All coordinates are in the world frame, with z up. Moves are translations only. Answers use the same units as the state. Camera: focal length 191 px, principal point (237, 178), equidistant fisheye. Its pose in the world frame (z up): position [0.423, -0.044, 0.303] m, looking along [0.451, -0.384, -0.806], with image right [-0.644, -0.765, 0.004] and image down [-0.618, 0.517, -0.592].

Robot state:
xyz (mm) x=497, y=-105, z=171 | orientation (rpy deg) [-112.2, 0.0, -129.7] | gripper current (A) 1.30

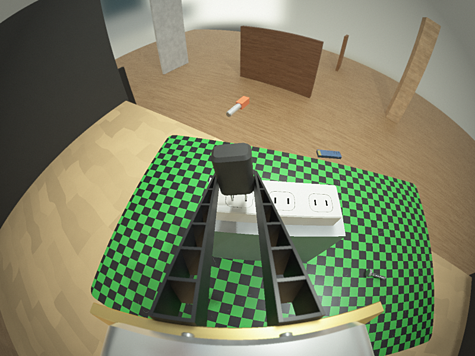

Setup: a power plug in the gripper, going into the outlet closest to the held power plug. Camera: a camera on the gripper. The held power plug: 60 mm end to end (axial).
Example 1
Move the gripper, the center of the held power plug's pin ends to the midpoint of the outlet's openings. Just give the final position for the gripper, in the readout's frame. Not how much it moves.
x=499, y=-107, z=167
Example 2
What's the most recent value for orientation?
[-112.2, 0.0, -129.7]
